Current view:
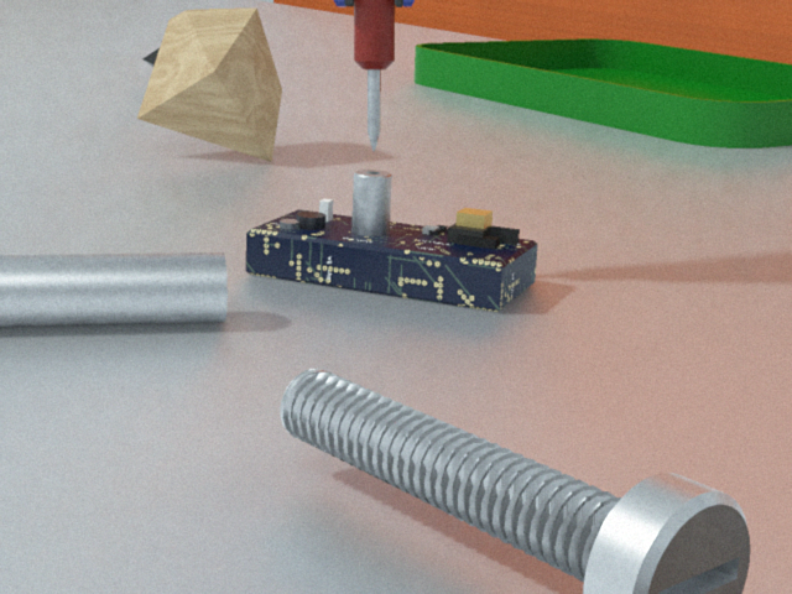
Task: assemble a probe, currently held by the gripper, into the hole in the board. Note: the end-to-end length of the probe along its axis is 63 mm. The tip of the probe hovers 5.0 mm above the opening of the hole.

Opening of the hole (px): (372, 172)
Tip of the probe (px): (373, 151)
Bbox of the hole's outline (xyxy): [365, 171, 380, 174]
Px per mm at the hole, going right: 4.2
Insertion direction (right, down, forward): [-0.04, 0.96, 0.27]
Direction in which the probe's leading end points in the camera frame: [-0.01, 0.98, 0.20]
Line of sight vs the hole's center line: 79 degrees
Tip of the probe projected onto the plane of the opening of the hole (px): (373, 172)
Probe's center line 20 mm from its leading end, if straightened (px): (377, 66)

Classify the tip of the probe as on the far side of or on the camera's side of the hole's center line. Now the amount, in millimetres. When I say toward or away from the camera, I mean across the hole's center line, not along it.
1 mm to the far side

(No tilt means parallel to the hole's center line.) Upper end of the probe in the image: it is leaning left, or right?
left

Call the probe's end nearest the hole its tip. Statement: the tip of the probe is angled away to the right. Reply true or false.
true

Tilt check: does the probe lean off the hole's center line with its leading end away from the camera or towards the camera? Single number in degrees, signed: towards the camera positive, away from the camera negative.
5

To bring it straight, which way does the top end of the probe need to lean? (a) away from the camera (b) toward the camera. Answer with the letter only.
b
